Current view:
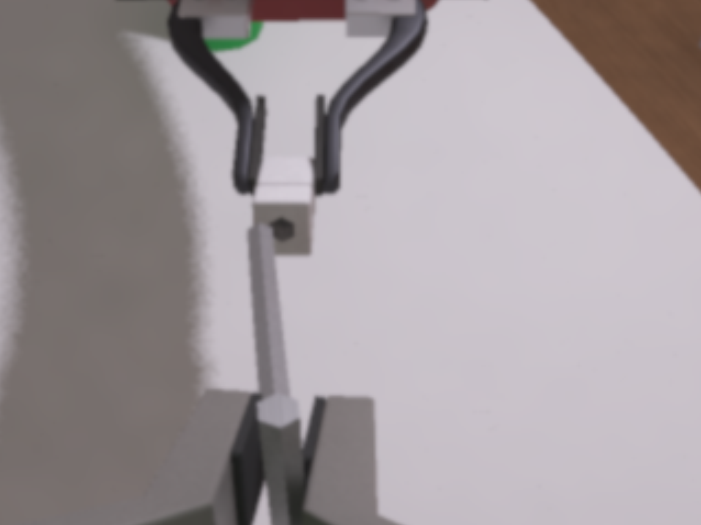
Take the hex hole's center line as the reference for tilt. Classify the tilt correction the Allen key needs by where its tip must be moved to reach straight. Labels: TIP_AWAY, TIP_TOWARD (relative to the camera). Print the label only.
TIP_AWAY

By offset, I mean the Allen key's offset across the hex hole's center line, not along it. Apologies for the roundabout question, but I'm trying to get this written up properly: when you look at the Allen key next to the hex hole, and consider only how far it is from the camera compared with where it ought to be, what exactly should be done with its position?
Move it farther from the camera

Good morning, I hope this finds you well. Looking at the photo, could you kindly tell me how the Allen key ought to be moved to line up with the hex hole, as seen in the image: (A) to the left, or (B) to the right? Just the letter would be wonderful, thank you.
B

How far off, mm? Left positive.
4.1 mm

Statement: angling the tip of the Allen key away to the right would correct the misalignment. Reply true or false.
true
